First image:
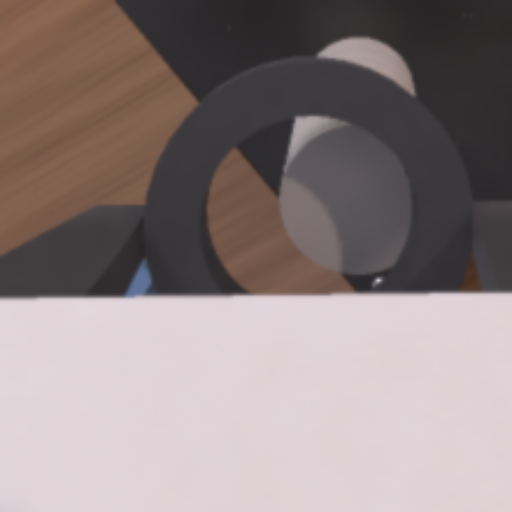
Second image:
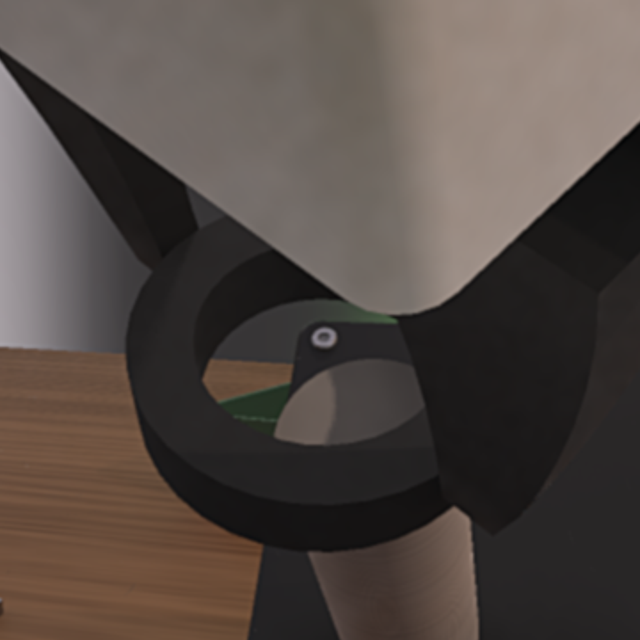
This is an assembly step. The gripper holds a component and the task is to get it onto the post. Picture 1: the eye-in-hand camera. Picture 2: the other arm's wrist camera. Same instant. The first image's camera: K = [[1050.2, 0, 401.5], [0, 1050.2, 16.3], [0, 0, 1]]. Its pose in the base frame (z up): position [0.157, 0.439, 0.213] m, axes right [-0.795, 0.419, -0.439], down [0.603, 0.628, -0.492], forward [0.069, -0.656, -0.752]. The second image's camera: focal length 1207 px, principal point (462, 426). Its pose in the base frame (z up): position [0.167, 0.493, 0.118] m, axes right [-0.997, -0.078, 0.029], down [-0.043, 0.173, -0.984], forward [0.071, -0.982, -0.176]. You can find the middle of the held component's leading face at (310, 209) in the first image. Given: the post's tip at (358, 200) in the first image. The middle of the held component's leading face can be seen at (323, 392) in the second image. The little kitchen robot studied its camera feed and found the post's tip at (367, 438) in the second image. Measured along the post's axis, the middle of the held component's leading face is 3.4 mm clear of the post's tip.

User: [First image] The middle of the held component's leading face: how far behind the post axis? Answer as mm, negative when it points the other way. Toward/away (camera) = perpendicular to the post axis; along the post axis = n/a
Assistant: 0

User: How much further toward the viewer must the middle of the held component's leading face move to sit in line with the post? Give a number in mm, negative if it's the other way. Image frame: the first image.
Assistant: 0

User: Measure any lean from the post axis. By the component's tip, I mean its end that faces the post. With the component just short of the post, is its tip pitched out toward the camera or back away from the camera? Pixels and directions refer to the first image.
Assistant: Back away from the camera

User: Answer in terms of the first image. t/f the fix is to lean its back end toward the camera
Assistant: false

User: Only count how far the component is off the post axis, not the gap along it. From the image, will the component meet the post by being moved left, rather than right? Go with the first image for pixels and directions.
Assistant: No
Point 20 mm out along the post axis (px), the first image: (358, 255)
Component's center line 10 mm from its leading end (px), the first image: (311, 225)
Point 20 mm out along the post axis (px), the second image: (346, 344)
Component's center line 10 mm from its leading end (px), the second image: (323, 340)
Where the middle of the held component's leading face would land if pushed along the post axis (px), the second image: (327, 407)
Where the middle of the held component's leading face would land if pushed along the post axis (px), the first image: (311, 201)

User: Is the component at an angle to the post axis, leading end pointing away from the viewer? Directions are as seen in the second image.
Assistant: No

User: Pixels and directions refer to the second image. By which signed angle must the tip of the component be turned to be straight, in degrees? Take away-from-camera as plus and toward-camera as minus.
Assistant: +2.2°
